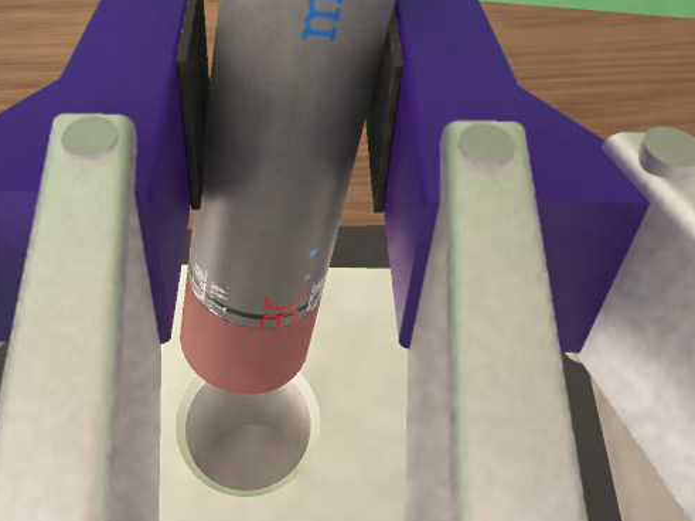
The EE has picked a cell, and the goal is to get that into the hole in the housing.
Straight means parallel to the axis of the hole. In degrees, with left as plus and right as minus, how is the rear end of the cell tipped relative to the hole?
-8°
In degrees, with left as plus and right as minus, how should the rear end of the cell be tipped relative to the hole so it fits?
+8°
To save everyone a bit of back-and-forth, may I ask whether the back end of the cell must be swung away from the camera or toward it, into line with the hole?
Toward
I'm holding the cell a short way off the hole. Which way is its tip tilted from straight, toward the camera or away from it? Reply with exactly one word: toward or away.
toward
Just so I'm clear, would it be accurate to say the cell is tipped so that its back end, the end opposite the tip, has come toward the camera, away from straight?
No
